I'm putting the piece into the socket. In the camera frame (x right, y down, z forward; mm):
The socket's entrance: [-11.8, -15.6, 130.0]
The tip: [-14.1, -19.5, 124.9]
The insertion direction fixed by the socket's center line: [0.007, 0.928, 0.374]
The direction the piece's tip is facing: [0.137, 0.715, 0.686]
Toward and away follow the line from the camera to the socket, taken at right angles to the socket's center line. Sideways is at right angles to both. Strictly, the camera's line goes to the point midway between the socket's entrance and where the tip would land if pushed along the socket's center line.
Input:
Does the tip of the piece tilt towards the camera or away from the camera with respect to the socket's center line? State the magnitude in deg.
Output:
away, 21°
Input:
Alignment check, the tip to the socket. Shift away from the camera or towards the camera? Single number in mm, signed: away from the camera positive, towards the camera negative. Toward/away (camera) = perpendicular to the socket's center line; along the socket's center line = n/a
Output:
3.0
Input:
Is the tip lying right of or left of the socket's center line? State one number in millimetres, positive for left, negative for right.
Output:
2.6
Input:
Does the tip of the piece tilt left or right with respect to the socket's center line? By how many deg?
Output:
right, 10°
